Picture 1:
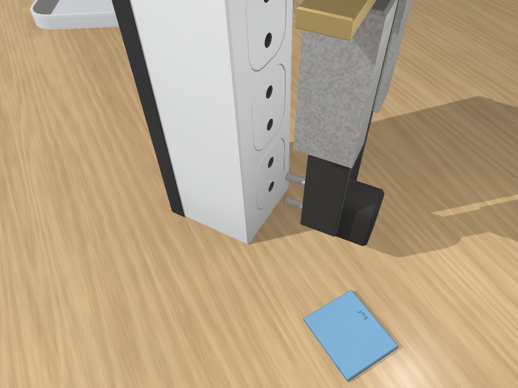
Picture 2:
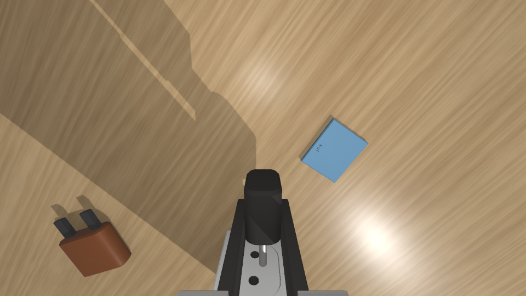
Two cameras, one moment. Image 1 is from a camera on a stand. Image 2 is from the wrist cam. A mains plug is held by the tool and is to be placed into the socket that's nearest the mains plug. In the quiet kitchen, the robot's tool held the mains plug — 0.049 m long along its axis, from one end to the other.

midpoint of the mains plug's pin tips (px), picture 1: [285, 188]
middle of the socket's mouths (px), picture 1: [271, 174]
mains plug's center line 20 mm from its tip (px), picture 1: [321, 200]
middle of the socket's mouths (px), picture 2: [254, 266]
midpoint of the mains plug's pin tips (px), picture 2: [263, 251]
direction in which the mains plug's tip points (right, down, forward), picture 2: [0.00, 0.96, 0.27]
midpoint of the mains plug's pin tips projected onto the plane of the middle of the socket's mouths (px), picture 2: [261, 266]
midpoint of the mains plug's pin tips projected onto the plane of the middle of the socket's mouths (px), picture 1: [266, 180]
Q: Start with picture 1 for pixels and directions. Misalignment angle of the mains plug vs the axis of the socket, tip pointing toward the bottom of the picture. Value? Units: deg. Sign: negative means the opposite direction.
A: 2
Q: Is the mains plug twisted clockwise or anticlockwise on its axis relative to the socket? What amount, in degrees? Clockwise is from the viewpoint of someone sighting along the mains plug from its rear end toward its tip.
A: 0°
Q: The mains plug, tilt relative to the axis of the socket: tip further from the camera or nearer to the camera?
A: nearer
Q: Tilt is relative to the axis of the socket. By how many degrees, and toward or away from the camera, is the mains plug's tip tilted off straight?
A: 4 degrees, toward the camera.
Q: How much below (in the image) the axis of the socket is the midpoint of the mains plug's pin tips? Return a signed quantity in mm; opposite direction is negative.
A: 3.8
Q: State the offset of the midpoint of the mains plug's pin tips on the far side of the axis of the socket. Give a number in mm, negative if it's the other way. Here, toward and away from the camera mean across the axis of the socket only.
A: -2.6
